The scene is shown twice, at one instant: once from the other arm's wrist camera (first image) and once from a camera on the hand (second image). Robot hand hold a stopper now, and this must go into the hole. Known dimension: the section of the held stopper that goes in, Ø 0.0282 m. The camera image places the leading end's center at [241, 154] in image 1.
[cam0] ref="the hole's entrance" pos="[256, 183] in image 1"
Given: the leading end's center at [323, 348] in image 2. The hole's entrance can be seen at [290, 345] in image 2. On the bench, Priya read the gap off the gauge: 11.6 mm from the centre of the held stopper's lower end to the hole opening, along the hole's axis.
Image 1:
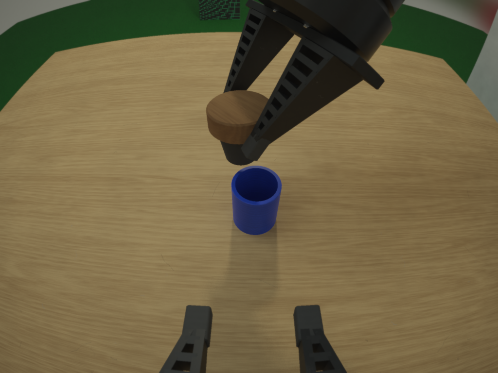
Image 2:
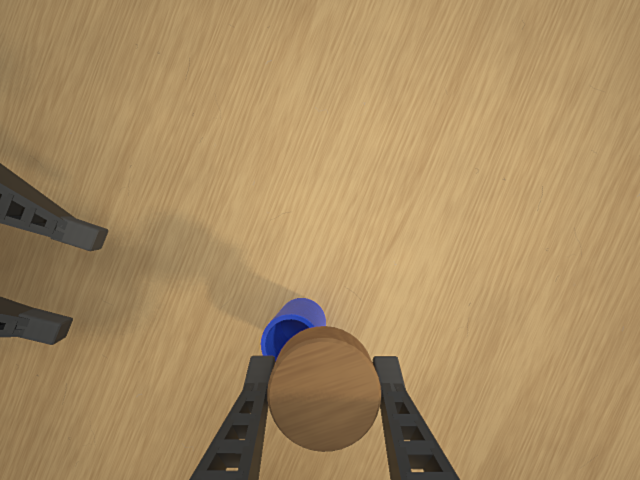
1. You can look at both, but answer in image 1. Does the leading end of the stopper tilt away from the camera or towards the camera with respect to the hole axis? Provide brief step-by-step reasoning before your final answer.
Leading end at [241, 154]
30 mm back along its center line: [239, 118]
If it were straight, that would be at [241, 119]
The difference has a component of 1.8 px away from the camera
At about 1.02 px/mm, that's 1.8 / 1.02 = 1.8 mm
Its back end leans asin(1.8 / 30) = 3° that way, so its leading end points towards the camera
=> towards

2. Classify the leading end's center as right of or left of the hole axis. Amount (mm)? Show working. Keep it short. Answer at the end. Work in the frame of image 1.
Leading end at [241, 154], hole at [256, 183]
Gap along the axis ≈ 11.6 mm
Pushed straight in, it lands at [241, 166]
Its miss has a component of 15.6 px left
Scale that way ≈ 1.45 px/mm
Offset = 15.6 / 1.45 = 10.8 mm
=> left, 10.8 mm

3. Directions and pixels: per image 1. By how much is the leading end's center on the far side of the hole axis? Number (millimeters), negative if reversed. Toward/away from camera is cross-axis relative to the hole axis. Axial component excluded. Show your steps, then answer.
Image 1: leading end at [241, 154], hole at [256, 183]
Image 2: leading end at [323, 348], hole at [290, 345]
Let g be the gap along the axis, d the offset away from image 1's camera, and s the offset to the right in image 1
s ≈ -10.7 mm
In image 1 it looks 19.3 mm out along the axis: 0.62 g + 0.78 d + 0.04 s = 19.3
In image 2 it looks 15.4 mm across the axis (right is positive): 1.0 d + 0.05 s = 15.4
Solving: g = 11.8 mm, d = 15.9 mm
=> 15.9
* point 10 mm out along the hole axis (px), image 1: [257, 174]
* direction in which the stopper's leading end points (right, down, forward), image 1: [0.01, 0.66, 0.75]
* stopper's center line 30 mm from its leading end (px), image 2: [323, 381]
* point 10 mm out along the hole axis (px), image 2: [287, 353]
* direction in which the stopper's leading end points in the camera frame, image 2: [0.01, 0.00, 1.00]
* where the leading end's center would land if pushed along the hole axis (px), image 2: [325, 339]

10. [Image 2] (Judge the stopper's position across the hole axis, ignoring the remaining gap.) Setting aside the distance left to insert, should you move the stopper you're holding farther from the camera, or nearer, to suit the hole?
Farther

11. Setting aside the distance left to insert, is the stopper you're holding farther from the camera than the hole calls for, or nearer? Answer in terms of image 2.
Nearer

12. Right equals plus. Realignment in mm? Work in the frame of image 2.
-16.7 mm
